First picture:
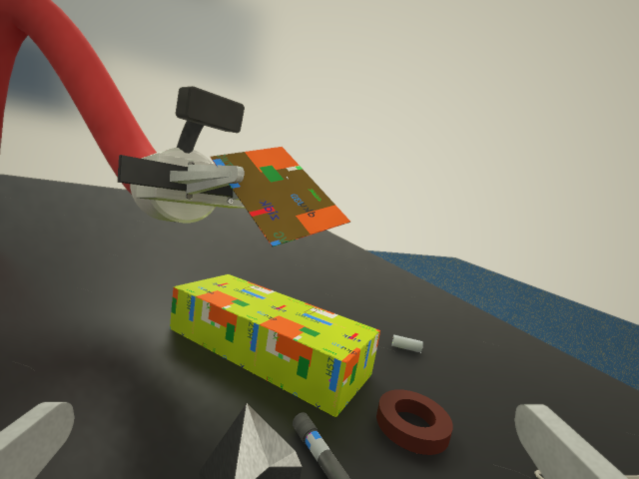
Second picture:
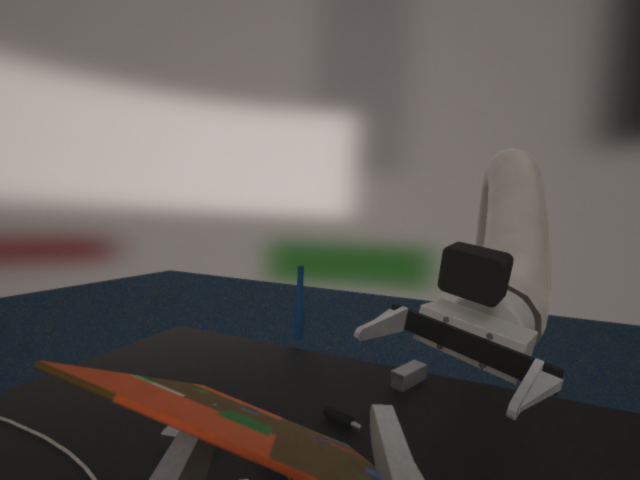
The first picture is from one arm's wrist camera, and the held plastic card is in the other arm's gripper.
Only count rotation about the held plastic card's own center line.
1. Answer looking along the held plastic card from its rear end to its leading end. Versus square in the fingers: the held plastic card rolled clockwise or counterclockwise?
Clockwise
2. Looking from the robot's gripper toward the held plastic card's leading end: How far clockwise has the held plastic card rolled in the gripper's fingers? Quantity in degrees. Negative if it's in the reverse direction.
19.7
